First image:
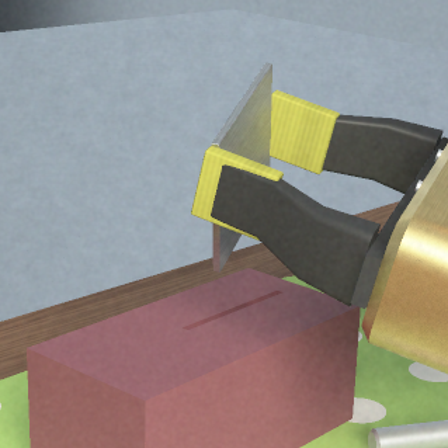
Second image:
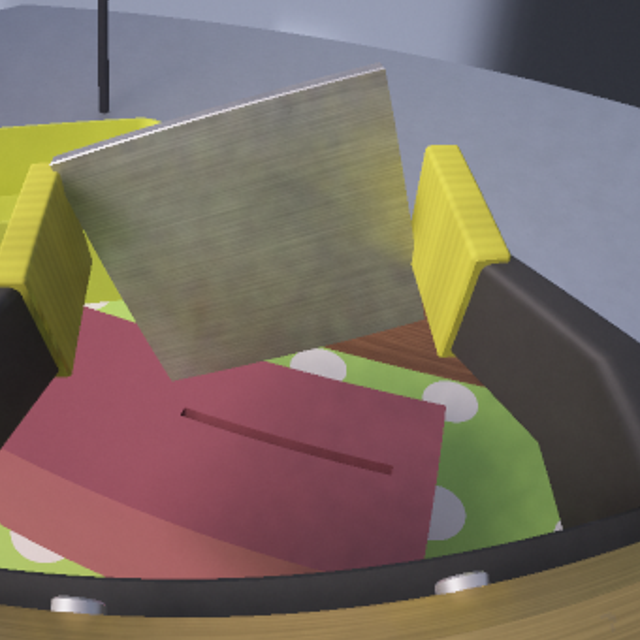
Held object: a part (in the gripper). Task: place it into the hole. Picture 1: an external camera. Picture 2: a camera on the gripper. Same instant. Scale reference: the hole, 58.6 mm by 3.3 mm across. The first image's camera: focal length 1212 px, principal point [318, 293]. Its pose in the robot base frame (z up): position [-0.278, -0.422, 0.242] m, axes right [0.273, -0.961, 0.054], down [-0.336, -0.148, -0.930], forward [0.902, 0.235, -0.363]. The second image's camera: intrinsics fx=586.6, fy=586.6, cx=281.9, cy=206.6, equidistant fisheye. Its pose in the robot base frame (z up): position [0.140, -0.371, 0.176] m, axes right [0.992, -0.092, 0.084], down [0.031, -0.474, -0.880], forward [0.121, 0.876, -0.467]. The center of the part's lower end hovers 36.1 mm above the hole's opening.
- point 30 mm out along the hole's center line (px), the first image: [237, 240]
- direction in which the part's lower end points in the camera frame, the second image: [0.25, 0.79, 0.56]
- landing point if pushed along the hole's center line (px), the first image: [239, 311]

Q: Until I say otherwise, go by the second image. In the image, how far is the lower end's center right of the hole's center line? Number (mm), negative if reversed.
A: -0.5
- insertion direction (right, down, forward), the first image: [-0.05, 0.93, 0.36]
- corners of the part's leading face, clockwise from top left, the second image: [172, 372], [421, 311], [424, 320], [172, 381]
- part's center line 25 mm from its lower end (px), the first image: [242, 176]

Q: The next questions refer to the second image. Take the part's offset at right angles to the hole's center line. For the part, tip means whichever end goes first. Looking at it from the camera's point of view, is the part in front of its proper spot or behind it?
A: front

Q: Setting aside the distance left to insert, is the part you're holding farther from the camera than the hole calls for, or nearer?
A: Nearer

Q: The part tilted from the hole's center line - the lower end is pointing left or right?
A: right

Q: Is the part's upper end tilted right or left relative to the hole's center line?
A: left
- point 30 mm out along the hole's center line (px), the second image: [295, 361]
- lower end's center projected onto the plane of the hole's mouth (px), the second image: [281, 450]

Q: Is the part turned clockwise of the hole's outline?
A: No.

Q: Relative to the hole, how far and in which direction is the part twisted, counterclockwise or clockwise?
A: It's twisted 22° counterclockwise.
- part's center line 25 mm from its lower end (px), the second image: [265, 267]
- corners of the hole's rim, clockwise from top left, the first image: [181, 327], [277, 290], [283, 292], [188, 330]
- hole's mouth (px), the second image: [284, 442]
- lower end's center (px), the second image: [295, 349]
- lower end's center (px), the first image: [242, 227]
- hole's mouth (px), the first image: [234, 309]

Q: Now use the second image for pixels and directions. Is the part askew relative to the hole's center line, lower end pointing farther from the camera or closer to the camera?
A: farther

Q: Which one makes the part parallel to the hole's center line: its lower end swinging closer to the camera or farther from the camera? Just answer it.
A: closer
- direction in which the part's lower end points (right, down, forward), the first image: [-0.05, 0.74, 0.67]
